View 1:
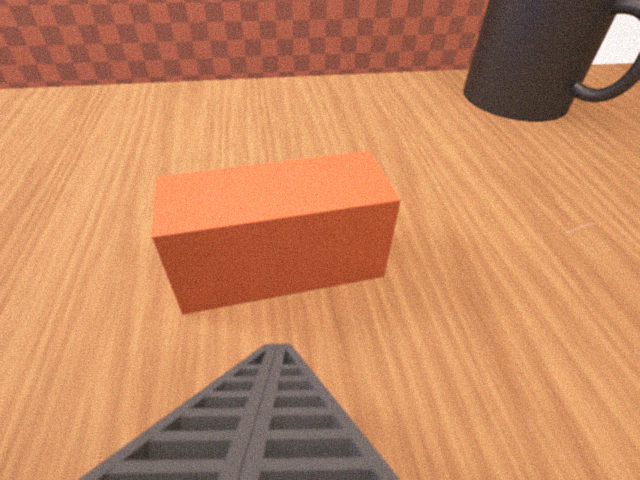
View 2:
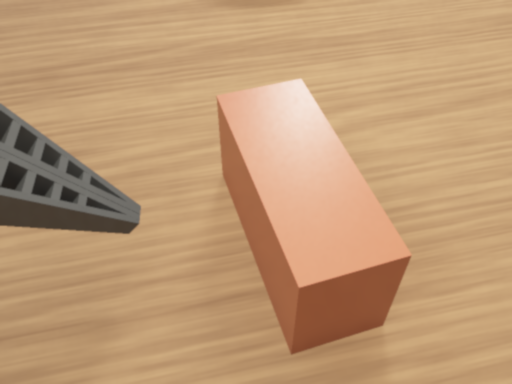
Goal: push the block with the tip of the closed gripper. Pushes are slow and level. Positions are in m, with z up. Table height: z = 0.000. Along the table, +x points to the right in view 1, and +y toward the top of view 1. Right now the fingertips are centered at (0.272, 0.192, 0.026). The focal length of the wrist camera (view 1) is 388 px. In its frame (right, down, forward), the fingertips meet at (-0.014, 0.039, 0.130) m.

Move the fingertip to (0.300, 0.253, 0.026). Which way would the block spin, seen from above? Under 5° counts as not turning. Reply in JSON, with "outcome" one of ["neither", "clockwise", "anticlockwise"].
{"outcome": "anticlockwise"}
